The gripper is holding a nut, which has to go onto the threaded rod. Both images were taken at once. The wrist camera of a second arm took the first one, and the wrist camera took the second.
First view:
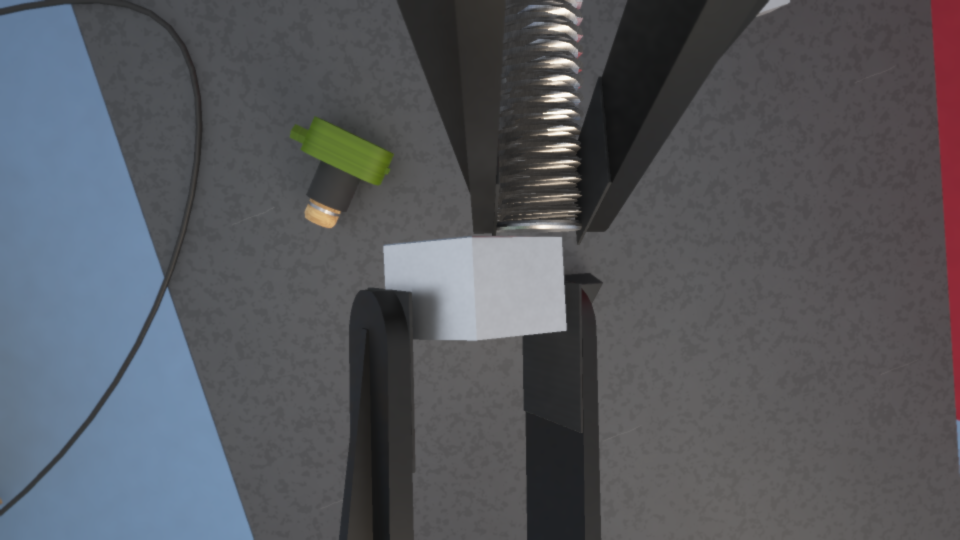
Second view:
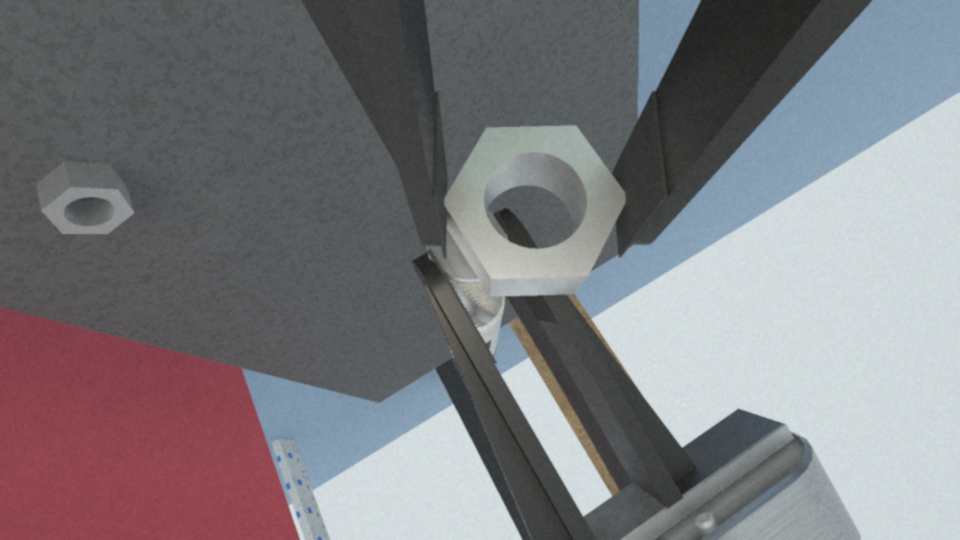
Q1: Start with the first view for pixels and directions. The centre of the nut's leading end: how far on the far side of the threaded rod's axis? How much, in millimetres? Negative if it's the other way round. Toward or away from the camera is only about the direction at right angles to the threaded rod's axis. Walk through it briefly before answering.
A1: The first view: leading end at x=473, y=243, threaded rod at x=536, y=230
The second view: leading end at x=527, y=226, threaded rod at x=469, y=242
Let g be the gap along the axis, d the offset away from the first view's camera, and s the offset to the right in the first view
s ≈ -15.2 mm
In the first view it looks 2.8 mm out along the axis: 1.0 g + 0.04 d = 2.8
In the second view it looks 3.6 mm out along the axis: 0.35 g + 0.79 d - 0.5 s = 3.6
Solving: g = 3.1 mm, d = -6.4 mm
Final answer: -6.4
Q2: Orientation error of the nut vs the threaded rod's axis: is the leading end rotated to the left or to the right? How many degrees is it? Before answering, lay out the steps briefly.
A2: Leading end at x=473, y=243
20 mm back along its center line: x=477, y=328
If it were straight, that would be at x=474, y=328
The difference has a component of 2.9 px to the right
At about 4.24 px/mm, that's 2.9 / 4.24 = 0.7 mm
Its back end leans asin(0.7 / 20) = 2° that way, so its leading end points to the left
Final answer: 2 degrees left
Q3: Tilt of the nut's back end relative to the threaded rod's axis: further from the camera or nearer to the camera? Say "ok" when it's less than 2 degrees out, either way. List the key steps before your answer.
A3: If it were straight, the nut would be seen about 89° from end-on
It's seen about 86° from end-on
Its back end leans 89 - 86 = 3° nearer to the camera, so its leading end points further from the camera
Final answer: Nearer
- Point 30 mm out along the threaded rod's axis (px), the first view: x=537, y=352
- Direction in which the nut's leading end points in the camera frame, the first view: [-0.05, -1.00, 0.02]
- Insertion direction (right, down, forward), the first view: [-0.02, -1.00, -0.02]
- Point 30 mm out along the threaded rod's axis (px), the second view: x=467, y=195
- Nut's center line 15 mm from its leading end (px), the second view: x=533, y=207
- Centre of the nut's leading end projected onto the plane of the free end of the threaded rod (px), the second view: x=526, y=231
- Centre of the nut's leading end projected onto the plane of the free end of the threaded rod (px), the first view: x=472, y=230
